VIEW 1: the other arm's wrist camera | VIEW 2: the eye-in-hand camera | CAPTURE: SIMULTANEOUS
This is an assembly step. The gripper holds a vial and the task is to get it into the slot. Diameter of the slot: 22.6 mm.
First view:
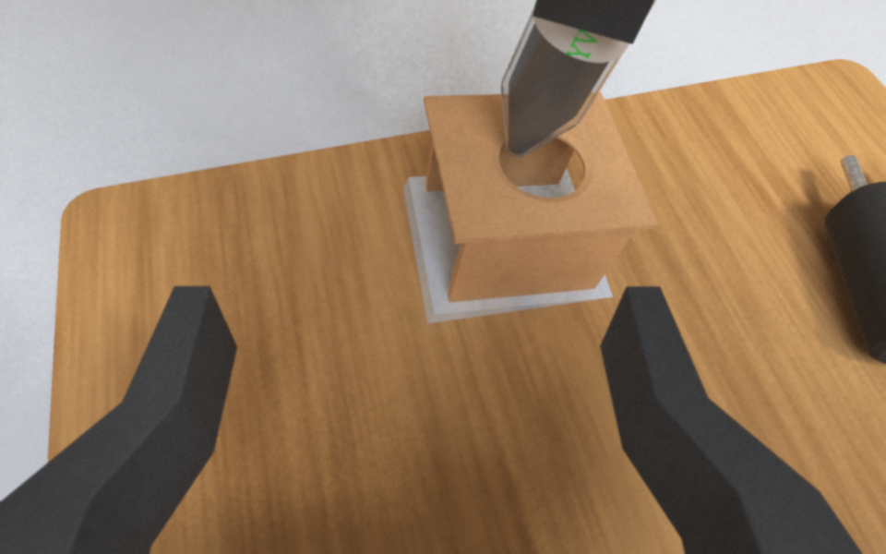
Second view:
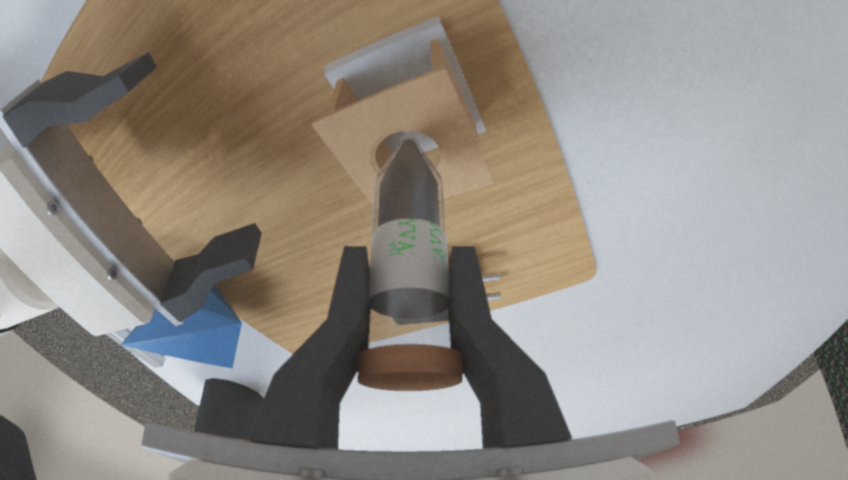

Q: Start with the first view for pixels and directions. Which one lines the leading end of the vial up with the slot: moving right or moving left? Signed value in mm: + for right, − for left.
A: +7.5

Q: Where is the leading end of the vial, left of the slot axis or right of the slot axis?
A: Left

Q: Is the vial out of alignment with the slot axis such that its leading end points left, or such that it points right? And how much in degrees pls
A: Left, 7°

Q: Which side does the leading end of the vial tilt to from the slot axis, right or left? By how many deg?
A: Left, 7°
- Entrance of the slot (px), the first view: (543, 160)
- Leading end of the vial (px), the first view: (515, 150)
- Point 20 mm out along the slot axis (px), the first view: (566, 100)
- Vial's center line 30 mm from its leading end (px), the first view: (564, 57)
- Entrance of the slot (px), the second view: (407, 158)
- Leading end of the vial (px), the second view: (409, 142)
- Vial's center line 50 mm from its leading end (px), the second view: (409, 279)
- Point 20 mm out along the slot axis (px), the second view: (407, 199)
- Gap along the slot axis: 0.5 mm
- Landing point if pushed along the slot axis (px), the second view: (409, 141)
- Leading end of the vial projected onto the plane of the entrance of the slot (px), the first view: (515, 151)

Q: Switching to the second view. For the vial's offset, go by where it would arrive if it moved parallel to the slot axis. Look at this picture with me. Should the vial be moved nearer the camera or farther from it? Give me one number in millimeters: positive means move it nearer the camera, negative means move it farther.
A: -7.5 mm

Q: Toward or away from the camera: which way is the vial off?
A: Toward the camera
